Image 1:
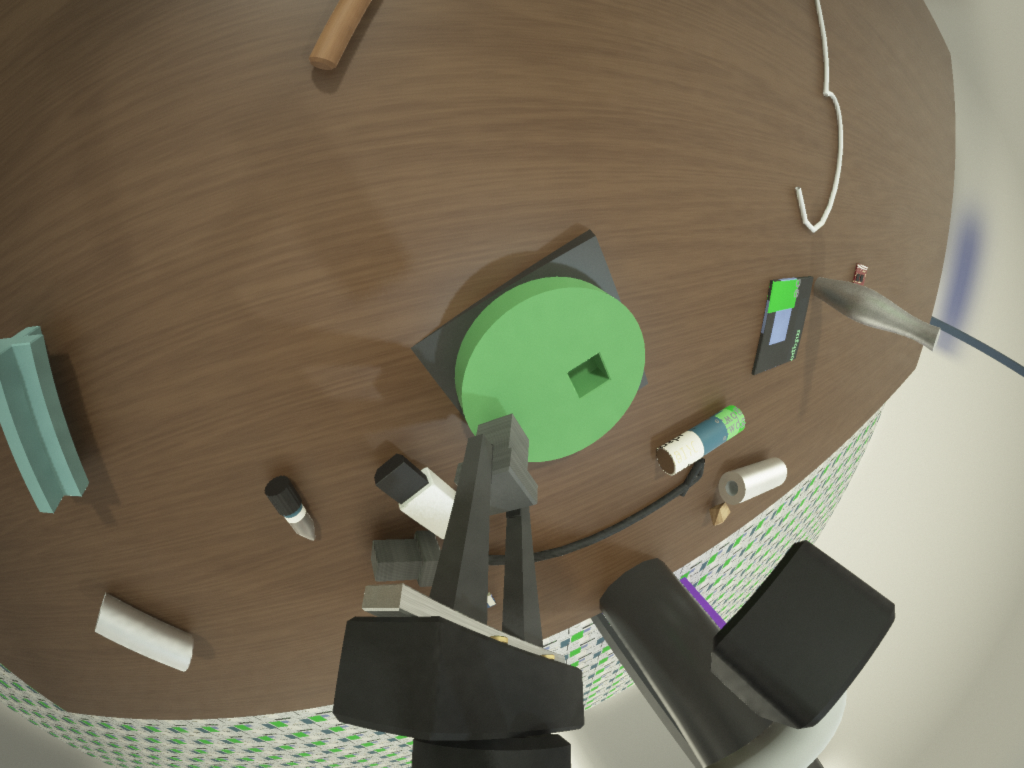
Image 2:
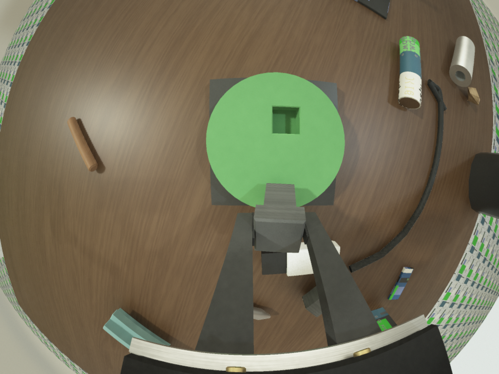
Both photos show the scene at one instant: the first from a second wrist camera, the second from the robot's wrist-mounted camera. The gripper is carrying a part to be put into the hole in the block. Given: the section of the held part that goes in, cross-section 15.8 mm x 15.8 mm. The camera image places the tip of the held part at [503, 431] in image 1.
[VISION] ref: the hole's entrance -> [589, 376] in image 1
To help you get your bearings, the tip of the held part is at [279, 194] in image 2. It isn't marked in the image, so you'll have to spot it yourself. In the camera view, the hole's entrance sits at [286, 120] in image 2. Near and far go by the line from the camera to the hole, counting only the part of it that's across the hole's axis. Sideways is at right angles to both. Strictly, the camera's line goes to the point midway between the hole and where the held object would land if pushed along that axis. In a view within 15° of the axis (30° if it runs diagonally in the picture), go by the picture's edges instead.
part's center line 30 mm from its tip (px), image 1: [497, 486]
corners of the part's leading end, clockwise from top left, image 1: [479, 424], [511, 413], [527, 438], [496, 448]
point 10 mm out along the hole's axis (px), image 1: [600, 388]
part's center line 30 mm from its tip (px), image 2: [278, 232]
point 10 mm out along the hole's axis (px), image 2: [289, 117]
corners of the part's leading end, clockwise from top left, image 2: [267, 183], [293, 184], [291, 205], [266, 203]
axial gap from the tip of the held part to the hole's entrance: 5.2 mm
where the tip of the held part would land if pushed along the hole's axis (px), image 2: [278, 192]
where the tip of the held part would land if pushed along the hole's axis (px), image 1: [500, 424]

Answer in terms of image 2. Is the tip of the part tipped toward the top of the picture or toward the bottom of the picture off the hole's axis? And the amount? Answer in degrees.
up, 21°

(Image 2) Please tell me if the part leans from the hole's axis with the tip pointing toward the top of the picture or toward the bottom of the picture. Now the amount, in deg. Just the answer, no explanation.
up, 21°

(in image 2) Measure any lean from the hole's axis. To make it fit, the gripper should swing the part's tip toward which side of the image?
Left

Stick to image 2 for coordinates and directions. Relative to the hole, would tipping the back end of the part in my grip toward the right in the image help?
Yes
